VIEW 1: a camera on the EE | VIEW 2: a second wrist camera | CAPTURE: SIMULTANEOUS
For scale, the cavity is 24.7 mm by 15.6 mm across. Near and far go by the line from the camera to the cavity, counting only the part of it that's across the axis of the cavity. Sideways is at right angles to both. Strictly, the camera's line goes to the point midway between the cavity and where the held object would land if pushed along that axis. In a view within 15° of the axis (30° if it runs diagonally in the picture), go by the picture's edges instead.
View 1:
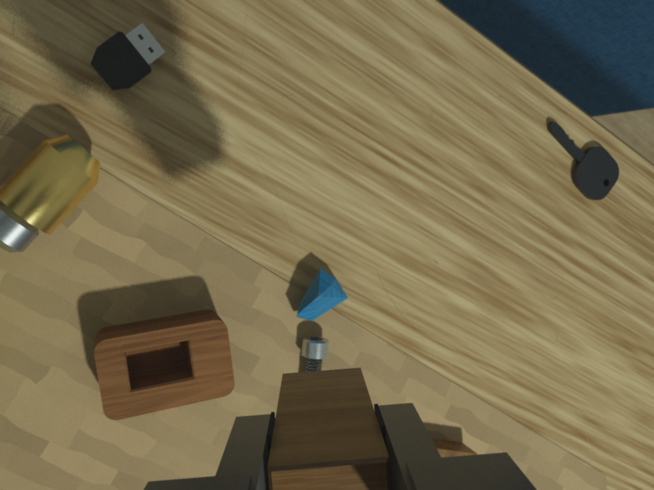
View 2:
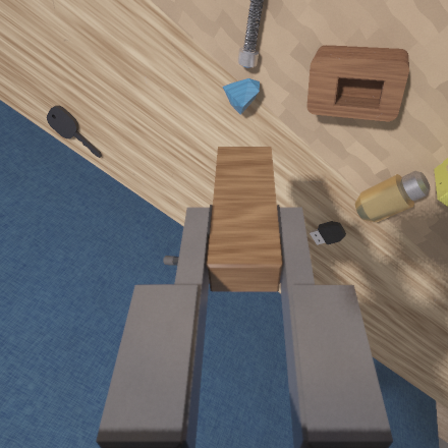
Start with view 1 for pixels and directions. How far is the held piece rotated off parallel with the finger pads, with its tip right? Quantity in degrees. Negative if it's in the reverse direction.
0

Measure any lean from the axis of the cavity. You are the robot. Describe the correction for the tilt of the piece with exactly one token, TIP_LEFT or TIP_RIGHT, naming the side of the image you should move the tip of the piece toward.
TIP_LEFT

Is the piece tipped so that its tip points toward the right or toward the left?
Its tip points toward the right.

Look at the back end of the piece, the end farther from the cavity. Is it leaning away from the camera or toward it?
Toward it

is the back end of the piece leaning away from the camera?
no

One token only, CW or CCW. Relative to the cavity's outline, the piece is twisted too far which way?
CW

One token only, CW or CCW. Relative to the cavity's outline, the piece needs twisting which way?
CCW

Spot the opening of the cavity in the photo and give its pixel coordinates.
(159, 365)

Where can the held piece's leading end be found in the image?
(323, 393)

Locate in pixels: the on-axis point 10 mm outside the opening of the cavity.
(161, 372)

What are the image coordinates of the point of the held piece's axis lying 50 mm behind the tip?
(328, 461)

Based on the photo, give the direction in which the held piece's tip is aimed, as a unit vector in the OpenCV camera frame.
[-0.03, -0.06, 1.00]

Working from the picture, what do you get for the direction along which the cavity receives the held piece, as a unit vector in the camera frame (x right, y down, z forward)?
[-0.33, -0.09, 0.94]

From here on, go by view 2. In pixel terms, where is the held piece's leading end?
(244, 159)

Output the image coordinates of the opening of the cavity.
(358, 94)

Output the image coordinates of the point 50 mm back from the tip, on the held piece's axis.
(244, 239)

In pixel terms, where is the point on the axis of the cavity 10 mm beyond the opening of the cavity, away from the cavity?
(357, 101)

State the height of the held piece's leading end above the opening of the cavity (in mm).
77.3 mm

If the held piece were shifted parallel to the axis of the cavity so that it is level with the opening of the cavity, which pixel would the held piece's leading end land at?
(282, 95)

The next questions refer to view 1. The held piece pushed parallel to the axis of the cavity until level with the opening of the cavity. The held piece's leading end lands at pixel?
(264, 334)
